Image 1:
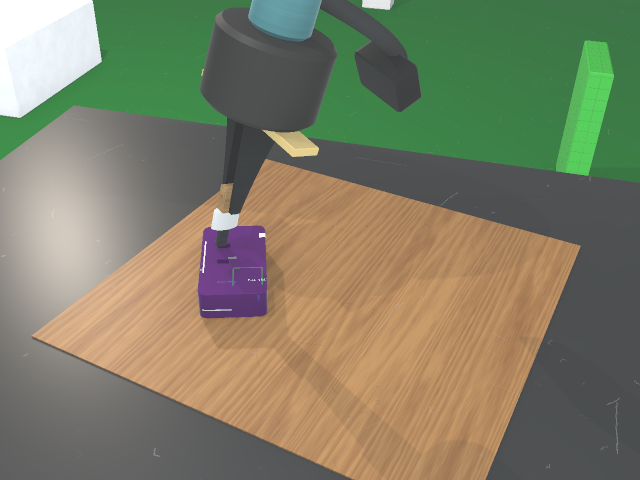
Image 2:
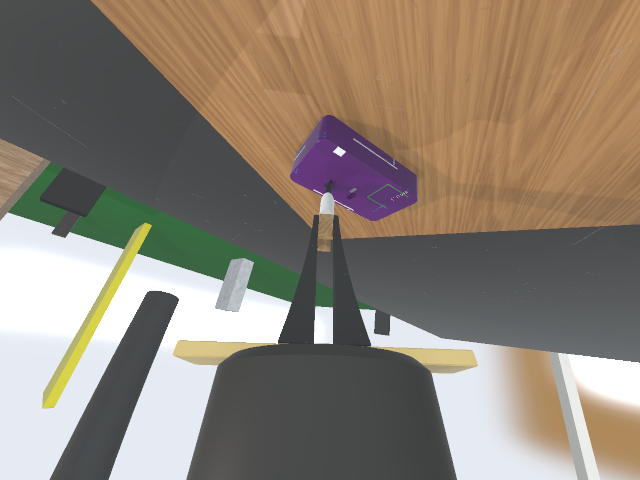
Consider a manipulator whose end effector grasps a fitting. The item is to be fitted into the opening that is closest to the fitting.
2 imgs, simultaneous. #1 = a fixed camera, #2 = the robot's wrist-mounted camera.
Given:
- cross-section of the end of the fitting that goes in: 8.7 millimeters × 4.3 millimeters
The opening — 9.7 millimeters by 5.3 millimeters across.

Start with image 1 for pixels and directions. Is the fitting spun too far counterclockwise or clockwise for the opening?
Counterclockwise
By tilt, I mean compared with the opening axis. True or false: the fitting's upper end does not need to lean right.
true
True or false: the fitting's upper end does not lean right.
false
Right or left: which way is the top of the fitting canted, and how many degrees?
Right, 12 degrees
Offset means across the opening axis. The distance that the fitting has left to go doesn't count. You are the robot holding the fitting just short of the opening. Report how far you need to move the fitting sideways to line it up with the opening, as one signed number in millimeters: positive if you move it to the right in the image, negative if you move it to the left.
+2.5 mm
